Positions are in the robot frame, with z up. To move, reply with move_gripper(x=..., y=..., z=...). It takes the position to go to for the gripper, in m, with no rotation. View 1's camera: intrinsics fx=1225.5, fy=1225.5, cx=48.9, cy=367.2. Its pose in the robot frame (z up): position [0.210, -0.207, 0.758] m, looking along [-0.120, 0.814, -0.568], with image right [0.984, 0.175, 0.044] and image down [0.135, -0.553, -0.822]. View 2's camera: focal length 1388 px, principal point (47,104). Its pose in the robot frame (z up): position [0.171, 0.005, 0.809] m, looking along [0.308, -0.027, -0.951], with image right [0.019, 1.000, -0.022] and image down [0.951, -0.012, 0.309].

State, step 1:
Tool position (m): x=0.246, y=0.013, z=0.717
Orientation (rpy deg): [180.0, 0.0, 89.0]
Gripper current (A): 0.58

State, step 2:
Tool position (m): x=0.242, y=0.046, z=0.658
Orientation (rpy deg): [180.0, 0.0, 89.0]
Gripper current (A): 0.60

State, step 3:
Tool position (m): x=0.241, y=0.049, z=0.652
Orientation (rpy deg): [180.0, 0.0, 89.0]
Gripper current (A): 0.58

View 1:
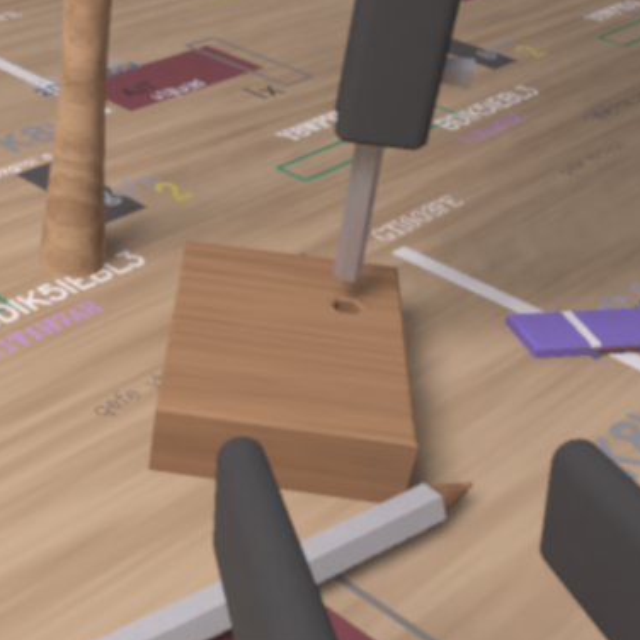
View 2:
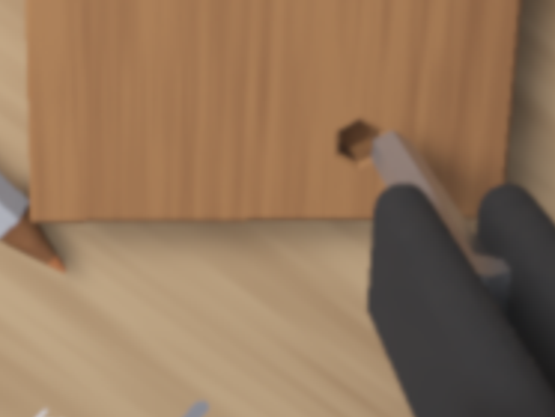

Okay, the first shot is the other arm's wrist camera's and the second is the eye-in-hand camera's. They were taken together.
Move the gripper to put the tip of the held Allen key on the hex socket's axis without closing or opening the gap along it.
move_gripper(x=0.242, y=0.046, z=0.652)
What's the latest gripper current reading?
0.58 A
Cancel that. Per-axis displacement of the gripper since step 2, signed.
x=-0.001, y=0.003, z=-0.006
